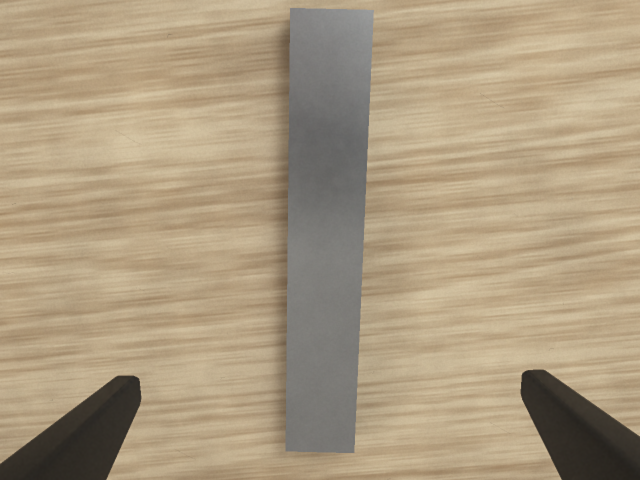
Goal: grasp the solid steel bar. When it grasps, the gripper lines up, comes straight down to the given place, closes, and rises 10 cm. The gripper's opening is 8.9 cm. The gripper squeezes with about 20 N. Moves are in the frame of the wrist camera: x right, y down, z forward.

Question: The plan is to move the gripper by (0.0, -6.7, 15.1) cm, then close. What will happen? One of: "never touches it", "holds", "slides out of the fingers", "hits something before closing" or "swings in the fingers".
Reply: swings in the fingers

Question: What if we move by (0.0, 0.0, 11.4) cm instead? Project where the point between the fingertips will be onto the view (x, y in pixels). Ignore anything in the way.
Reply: (325, 319)

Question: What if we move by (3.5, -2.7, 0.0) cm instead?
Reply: (480, 271)
